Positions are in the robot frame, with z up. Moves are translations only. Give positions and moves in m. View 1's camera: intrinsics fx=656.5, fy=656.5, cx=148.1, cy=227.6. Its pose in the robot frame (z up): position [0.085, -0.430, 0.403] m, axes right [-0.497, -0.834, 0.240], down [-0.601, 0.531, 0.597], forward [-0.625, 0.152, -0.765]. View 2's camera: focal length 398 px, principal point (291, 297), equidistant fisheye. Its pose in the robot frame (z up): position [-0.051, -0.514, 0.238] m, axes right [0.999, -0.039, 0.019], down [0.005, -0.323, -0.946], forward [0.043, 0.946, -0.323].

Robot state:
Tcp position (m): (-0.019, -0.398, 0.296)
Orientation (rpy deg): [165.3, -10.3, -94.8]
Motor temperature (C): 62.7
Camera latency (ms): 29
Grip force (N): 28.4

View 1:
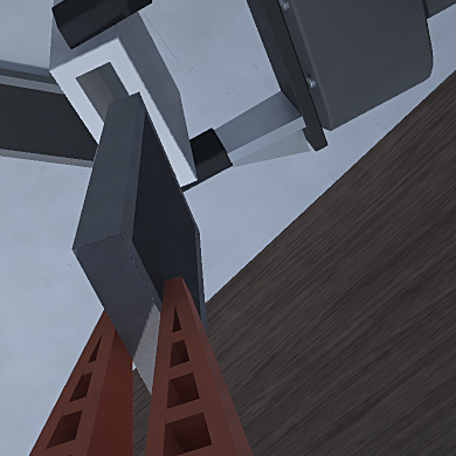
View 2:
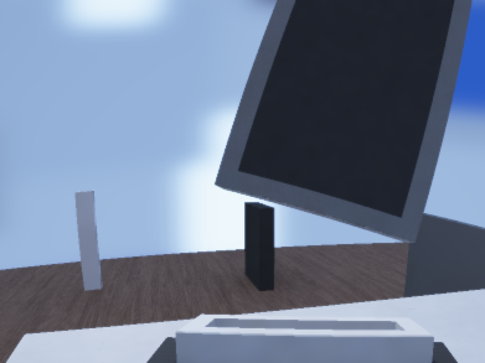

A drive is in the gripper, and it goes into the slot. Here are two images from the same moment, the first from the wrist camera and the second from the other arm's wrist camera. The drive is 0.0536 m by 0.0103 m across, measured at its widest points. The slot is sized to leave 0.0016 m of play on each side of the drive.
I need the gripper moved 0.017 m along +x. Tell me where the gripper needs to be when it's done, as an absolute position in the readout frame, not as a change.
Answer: (-0.002, -0.398, 0.296)
